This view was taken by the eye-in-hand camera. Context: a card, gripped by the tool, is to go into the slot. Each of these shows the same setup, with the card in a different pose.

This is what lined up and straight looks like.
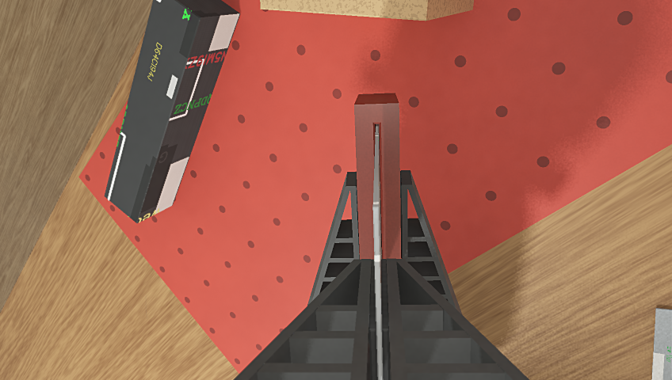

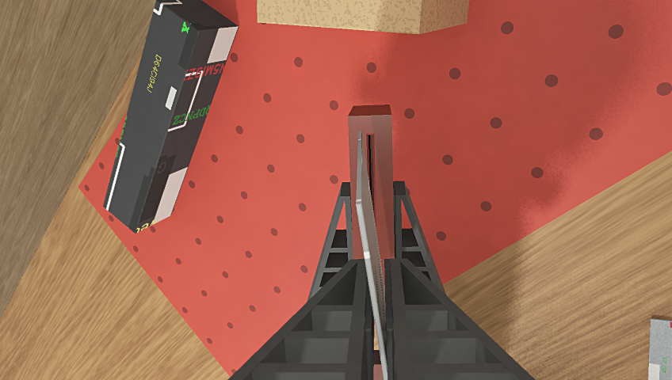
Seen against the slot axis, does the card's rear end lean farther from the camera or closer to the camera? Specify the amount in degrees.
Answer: 0°
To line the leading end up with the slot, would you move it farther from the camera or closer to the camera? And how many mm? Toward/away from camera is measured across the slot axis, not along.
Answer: farther, 2.5 mm
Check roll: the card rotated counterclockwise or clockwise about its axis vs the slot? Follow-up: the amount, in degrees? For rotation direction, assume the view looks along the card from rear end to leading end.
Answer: counterclockwise, 7°
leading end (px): [371, 209]
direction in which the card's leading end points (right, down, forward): [0.03, -0.25, 0.97]

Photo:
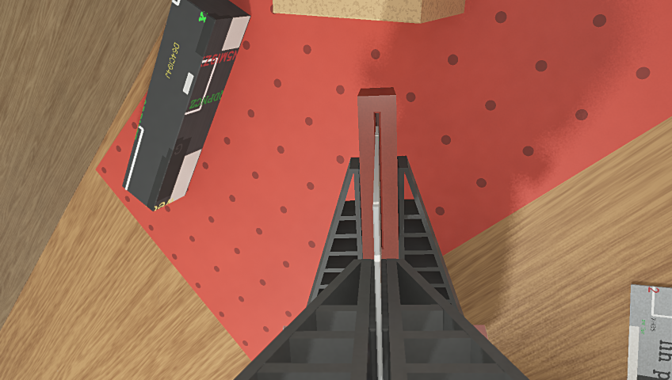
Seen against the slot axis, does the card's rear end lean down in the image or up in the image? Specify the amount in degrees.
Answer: 0°
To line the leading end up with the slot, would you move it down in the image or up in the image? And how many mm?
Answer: up, 0.2 mm
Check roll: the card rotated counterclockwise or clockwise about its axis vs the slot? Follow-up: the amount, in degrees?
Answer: 0°
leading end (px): [379, 206]
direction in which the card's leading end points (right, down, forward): [0.06, -0.27, 0.96]

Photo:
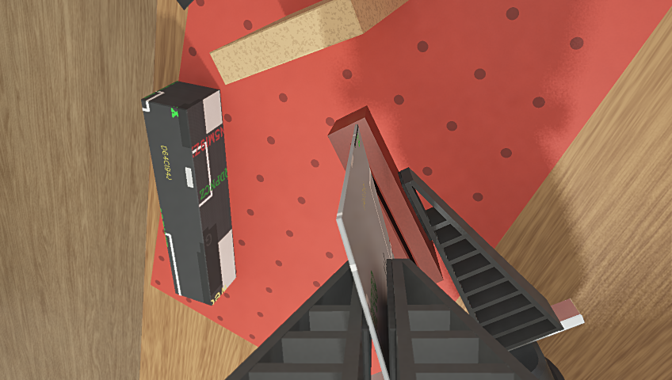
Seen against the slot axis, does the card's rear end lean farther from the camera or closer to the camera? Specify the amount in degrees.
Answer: farther, 2°
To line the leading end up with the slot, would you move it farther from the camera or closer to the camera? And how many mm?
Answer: farther, 7.3 mm
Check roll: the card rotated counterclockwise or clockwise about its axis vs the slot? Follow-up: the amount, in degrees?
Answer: clockwise, 11°
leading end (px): [377, 201]
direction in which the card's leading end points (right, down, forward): [0.05, -0.30, 0.95]

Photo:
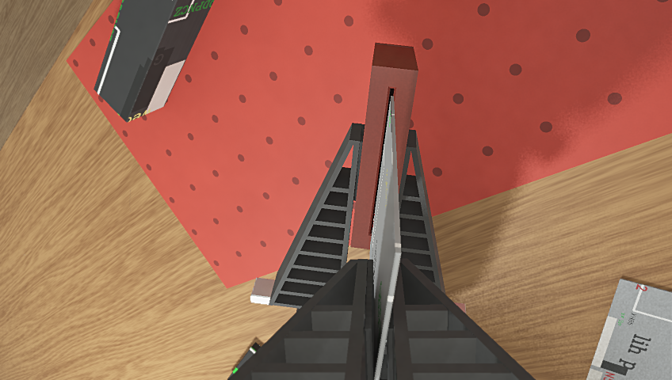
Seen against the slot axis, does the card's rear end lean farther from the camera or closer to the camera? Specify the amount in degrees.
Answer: 0°
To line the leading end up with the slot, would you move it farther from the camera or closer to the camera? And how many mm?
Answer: 0.0 mm
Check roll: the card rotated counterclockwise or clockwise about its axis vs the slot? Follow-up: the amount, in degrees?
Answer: 0°
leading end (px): [381, 175]
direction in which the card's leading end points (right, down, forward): [0.07, -0.44, 0.89]

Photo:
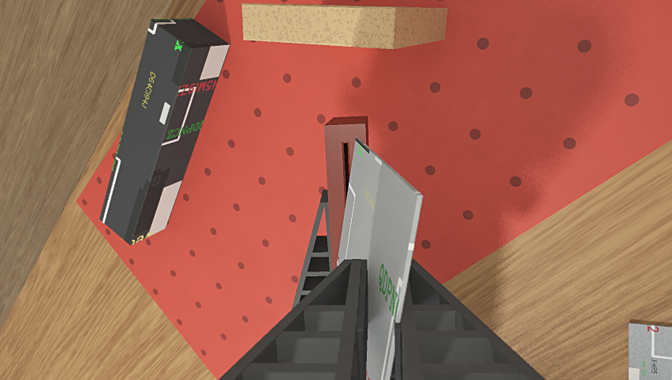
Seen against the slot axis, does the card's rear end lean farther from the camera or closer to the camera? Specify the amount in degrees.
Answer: closer, 2°
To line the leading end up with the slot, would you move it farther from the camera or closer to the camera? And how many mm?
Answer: farther, 3.8 mm
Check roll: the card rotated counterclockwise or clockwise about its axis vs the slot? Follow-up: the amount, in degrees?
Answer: clockwise, 11°
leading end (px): [345, 216]
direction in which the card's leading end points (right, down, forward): [-0.10, -0.21, 0.97]
